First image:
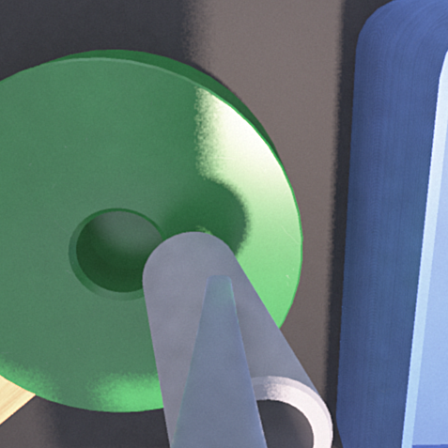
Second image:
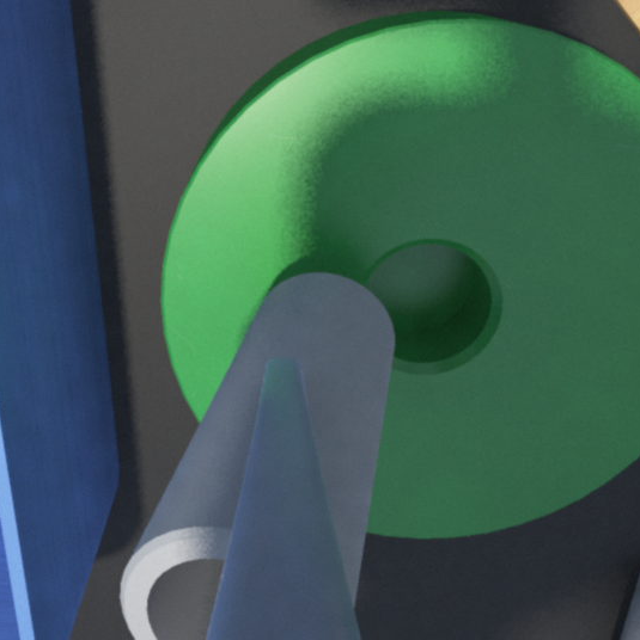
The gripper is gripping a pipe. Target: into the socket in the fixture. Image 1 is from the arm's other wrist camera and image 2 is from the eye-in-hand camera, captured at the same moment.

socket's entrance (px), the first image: (119, 255)
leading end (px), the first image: (191, 277)
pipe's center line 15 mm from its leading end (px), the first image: (200, 302)
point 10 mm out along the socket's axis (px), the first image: (113, 271)
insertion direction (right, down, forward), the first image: [0.00, -0.31, 0.95]
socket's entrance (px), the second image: (427, 308)
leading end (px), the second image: (323, 336)
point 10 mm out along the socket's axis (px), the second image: (436, 330)
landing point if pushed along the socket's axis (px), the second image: (320, 307)
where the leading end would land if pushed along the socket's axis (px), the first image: (193, 256)
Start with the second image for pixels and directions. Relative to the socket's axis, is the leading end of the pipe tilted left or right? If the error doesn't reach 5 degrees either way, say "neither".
right
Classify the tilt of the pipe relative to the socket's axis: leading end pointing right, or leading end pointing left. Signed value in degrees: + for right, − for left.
13
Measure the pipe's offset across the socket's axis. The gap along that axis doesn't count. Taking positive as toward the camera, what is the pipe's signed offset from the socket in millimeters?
+6 mm
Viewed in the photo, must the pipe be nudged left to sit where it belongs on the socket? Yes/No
No
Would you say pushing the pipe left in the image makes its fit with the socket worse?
Yes
